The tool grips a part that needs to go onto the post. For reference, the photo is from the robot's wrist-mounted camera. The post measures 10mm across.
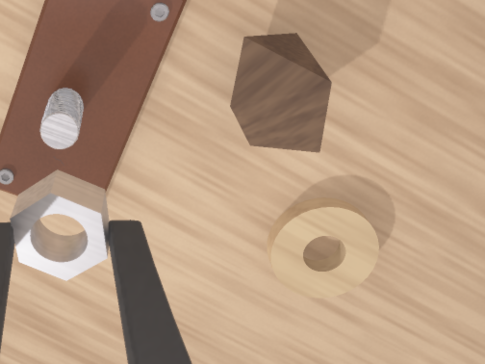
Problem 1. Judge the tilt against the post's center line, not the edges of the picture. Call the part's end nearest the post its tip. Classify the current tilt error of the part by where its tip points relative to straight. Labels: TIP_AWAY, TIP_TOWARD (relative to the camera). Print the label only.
TIP_TOWARD
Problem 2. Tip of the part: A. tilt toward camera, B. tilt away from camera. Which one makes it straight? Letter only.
B
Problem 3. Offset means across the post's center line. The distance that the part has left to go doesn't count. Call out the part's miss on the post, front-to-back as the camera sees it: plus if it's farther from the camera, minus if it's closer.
-1.4 mm
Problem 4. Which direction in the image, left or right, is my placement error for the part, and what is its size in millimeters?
Right, 4.7 mm
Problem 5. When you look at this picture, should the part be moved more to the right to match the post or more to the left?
left
